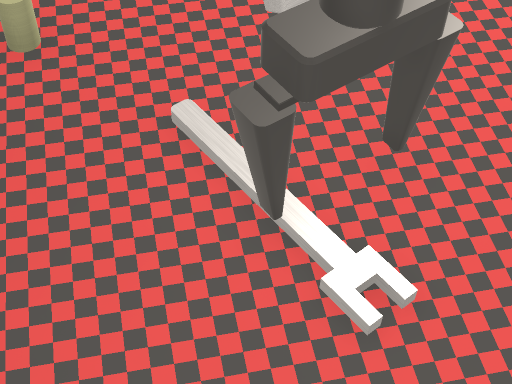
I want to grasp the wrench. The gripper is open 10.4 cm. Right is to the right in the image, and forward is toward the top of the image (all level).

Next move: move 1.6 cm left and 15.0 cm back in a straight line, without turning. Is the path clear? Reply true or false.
true
